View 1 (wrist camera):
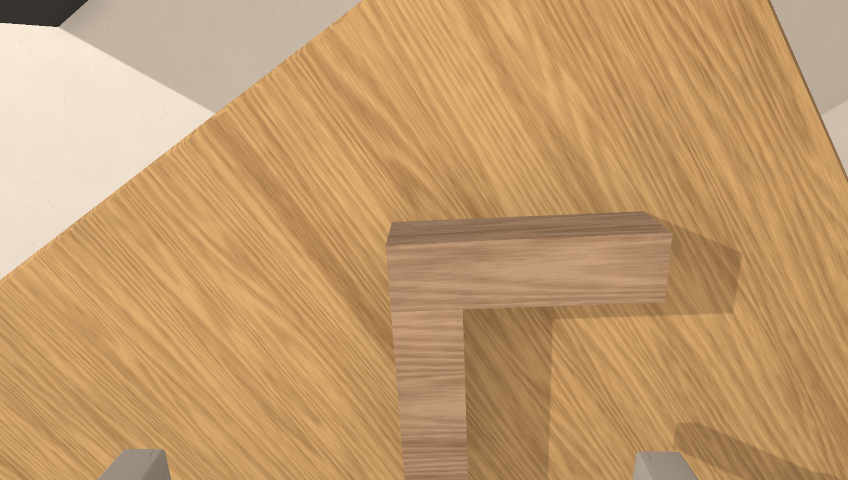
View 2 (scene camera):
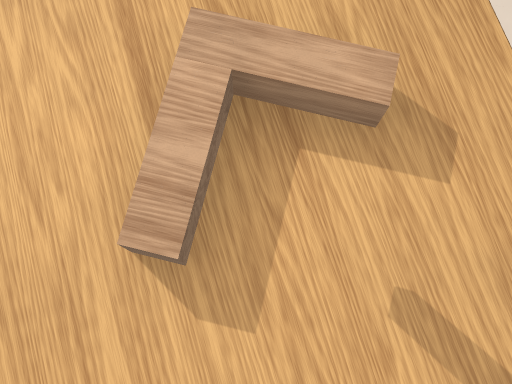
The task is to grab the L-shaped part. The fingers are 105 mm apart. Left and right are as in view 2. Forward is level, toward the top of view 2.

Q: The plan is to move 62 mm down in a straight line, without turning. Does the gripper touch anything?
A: No.
